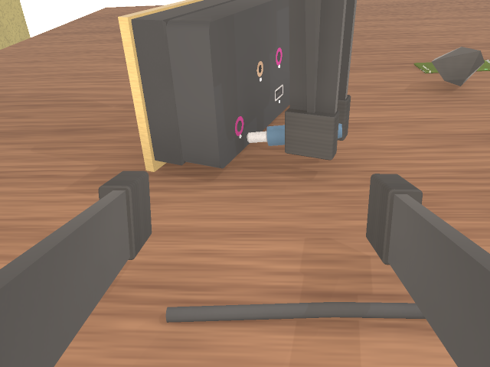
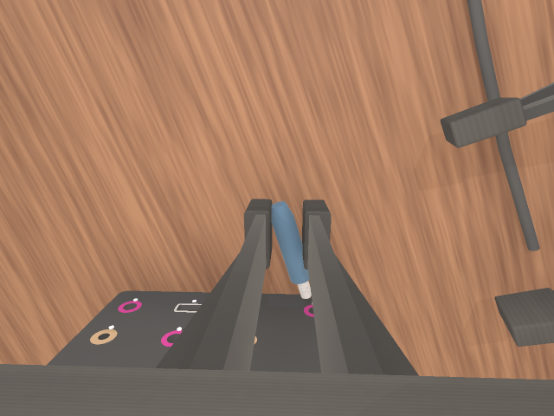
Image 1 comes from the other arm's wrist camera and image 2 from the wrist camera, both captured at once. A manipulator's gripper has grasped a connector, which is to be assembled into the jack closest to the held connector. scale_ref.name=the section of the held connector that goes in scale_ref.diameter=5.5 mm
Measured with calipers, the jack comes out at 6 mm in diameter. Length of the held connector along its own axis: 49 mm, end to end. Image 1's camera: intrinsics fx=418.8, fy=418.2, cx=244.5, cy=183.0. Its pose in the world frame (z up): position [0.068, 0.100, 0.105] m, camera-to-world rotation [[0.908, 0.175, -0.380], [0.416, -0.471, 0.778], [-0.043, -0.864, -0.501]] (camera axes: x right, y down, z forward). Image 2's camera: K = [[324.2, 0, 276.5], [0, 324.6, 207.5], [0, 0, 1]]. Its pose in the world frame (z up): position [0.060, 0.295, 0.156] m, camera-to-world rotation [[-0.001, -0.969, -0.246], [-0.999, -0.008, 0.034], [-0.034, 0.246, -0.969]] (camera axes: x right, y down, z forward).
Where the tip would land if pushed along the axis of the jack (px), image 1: x=242, y=137
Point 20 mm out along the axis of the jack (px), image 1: x=275, y=131
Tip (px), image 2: x=307, y=296
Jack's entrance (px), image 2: x=314, y=310

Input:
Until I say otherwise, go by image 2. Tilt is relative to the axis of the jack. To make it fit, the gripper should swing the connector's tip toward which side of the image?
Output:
Left

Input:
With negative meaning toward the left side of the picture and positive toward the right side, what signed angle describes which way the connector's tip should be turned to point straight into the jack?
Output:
-16°

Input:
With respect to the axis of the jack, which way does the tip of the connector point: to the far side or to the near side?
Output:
Far side

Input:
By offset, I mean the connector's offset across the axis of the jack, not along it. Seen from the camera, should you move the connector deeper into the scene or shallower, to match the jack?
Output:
Shallower

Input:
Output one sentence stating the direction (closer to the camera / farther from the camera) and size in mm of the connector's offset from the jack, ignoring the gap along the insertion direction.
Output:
The connector is 7.3 mm farther from the camera.
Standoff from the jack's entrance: 3.0 mm
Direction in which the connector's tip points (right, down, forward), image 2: [0.29, 0.90, 0.33]

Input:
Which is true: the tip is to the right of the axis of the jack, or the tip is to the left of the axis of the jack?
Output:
Left
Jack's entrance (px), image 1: x=239, y=126
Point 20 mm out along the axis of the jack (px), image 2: x=316, y=270
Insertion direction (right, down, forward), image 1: [-0.91, -0.18, 0.38]
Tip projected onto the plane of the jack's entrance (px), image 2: x=306, y=302
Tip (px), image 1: x=247, y=137
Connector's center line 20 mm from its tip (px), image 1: x=285, y=134
